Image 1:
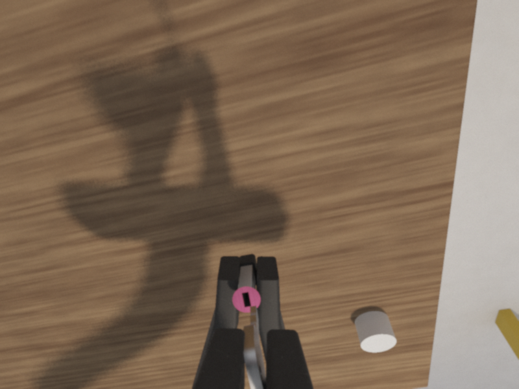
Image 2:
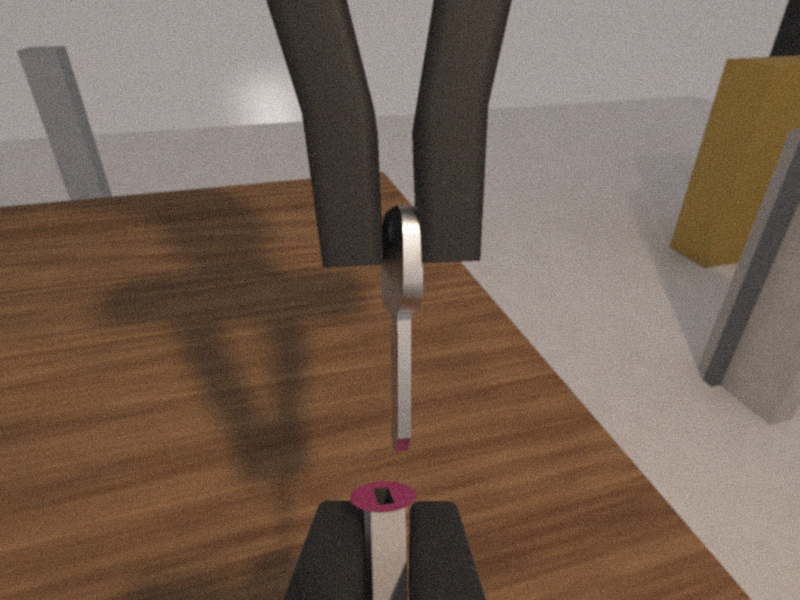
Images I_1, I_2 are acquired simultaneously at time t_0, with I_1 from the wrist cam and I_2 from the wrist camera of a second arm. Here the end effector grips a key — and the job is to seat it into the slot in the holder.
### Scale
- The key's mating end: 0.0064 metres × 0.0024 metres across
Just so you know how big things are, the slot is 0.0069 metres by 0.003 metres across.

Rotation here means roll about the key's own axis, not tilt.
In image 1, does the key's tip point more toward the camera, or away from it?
Away
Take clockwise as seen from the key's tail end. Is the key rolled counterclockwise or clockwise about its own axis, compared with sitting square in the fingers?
Counterclockwise
